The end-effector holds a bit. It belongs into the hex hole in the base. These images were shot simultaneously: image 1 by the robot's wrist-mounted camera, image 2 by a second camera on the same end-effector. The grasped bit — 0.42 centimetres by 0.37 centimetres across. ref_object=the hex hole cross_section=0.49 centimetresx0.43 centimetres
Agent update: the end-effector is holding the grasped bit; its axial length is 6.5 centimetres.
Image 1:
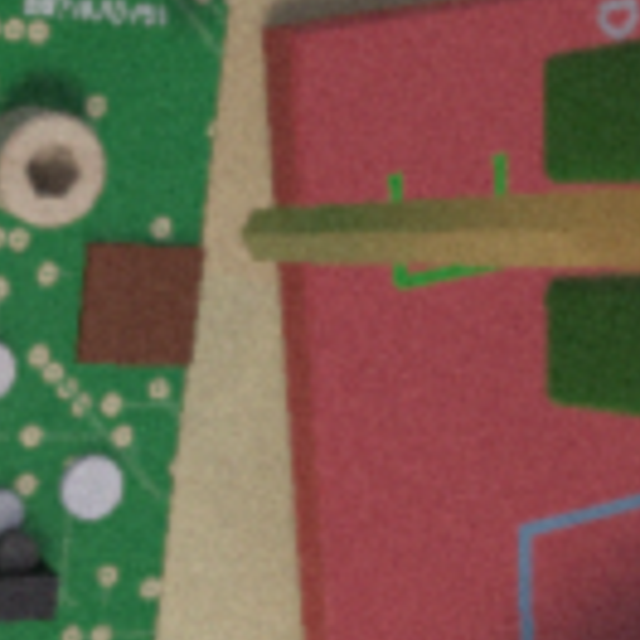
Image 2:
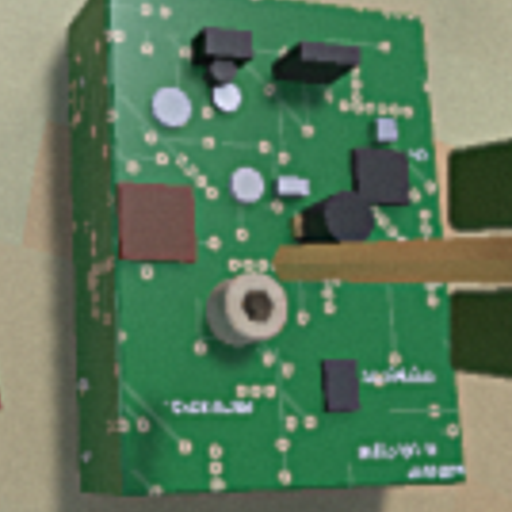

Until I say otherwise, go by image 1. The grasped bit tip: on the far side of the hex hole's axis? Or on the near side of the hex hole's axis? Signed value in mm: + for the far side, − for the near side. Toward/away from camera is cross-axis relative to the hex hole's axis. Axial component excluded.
7.7
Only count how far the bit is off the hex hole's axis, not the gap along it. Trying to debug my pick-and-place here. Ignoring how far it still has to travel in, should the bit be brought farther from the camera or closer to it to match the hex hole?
Closer
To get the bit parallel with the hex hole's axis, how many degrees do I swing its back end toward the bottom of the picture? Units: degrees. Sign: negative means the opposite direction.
10
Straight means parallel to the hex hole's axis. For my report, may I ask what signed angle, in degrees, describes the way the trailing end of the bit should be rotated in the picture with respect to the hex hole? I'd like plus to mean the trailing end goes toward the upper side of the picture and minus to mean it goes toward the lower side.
-10°
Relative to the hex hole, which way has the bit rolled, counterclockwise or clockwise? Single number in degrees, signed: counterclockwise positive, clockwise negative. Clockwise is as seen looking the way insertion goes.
3
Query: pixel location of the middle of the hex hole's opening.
[54, 170]
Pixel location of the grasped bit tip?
[265, 234]
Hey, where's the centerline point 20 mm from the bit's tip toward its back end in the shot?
[445, 231]
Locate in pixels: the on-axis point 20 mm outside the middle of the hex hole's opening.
[161, 210]
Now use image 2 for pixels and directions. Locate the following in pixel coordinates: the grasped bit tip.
[287, 263]
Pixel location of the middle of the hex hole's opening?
[258, 305]
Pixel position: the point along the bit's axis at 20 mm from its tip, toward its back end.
[404, 261]
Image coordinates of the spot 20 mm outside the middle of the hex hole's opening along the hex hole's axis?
[346, 278]
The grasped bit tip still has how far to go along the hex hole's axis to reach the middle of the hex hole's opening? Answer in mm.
20.7 mm
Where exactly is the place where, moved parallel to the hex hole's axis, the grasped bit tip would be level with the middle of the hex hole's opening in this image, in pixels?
[204, 294]
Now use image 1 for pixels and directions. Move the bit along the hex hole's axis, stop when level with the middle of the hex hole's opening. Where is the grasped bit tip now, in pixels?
[140, 190]
